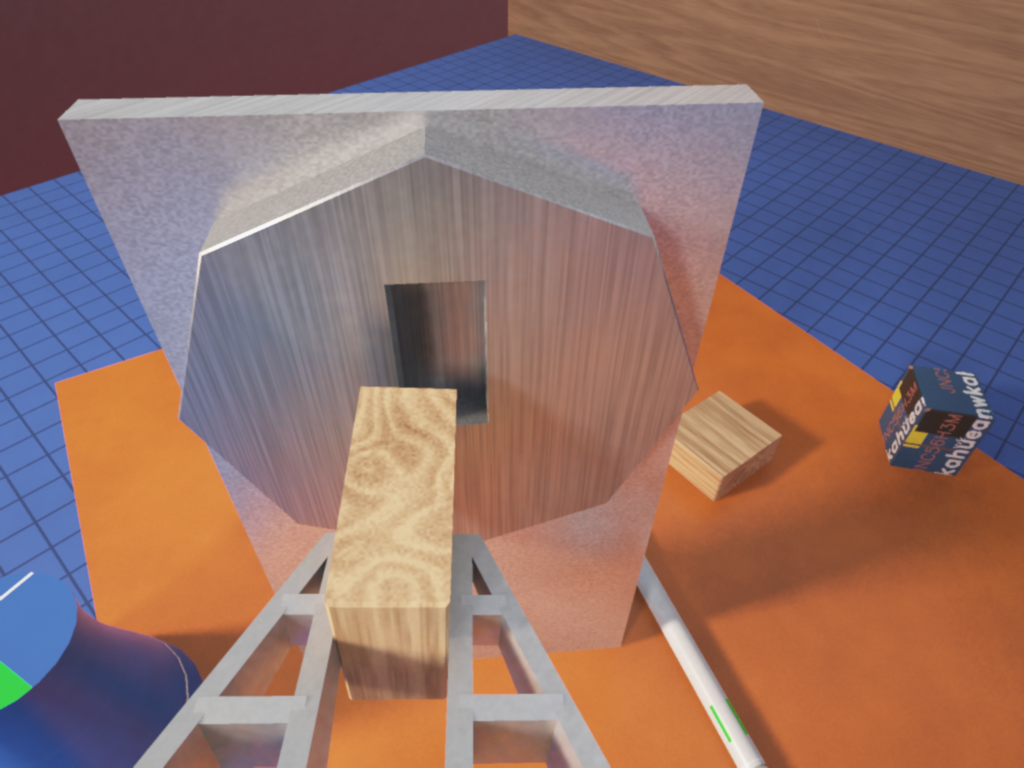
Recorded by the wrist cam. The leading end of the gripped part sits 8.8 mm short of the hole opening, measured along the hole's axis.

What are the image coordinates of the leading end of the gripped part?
(411,449)

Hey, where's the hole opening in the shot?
(441,361)

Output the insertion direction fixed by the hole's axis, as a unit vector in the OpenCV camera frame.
[-0.09, -0.68, 0.72]

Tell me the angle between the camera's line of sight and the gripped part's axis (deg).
51.5°

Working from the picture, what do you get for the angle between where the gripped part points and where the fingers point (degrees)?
5.5°

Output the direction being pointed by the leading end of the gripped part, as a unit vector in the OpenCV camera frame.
[-0.04, -0.72, 0.70]

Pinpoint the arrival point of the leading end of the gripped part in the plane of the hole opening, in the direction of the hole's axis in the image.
(412,415)

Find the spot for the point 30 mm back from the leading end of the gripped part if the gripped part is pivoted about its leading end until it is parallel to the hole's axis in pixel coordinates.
(407,595)

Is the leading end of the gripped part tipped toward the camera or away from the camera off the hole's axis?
toward

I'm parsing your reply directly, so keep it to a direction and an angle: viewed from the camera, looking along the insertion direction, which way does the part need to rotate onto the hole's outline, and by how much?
counterclockwise 3.9°

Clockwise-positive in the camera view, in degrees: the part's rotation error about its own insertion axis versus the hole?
3.9°

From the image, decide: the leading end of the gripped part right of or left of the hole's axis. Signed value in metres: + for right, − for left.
-0.005

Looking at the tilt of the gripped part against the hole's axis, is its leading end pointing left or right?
right

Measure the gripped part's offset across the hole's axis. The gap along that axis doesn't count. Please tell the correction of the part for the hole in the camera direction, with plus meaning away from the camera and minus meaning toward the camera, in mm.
-14 mm

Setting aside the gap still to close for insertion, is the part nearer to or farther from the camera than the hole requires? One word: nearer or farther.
farther
